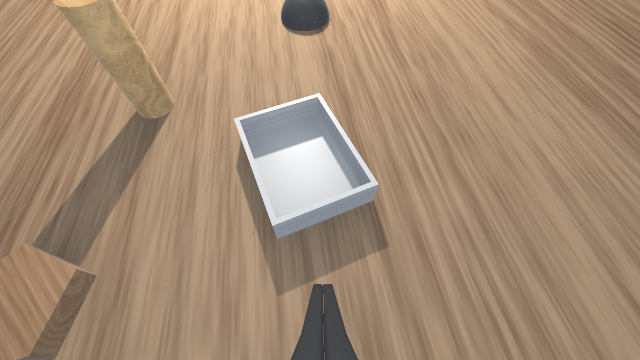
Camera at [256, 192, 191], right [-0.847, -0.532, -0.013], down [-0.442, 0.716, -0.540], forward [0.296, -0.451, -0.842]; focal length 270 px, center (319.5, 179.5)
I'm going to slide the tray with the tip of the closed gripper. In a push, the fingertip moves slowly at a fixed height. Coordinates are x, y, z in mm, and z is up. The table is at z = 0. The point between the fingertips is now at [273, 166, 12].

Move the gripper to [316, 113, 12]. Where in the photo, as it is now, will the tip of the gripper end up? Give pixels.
[312, 197]

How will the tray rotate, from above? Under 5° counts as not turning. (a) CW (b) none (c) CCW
b
